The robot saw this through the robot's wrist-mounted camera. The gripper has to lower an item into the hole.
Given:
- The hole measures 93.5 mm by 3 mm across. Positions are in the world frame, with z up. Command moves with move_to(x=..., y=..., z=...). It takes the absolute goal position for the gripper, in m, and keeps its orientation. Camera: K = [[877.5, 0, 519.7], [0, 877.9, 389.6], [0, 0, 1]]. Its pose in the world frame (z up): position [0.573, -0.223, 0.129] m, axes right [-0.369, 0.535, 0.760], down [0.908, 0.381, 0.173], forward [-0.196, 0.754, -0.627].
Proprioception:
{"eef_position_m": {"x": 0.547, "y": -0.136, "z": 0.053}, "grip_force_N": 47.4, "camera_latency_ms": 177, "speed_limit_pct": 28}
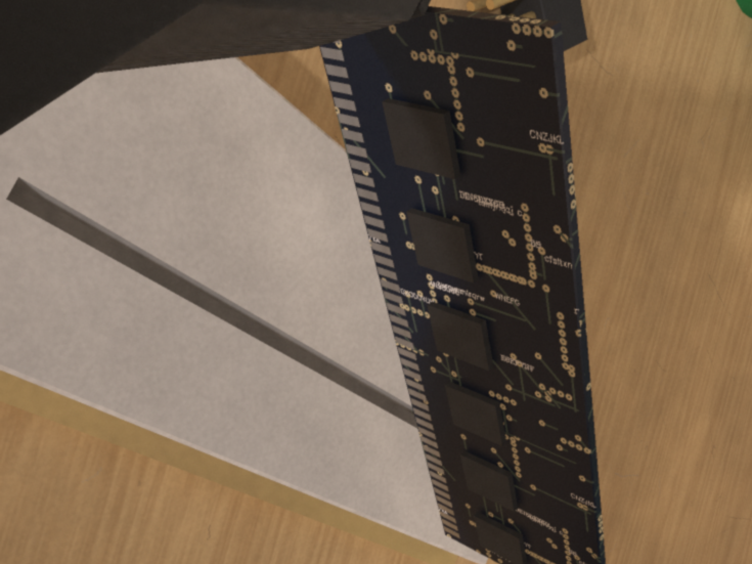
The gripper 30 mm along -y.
move_to(x=0.547, y=-0.166, z=0.053)

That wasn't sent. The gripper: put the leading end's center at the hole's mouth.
move_to(x=0.555, y=-0.136, z=0.036)
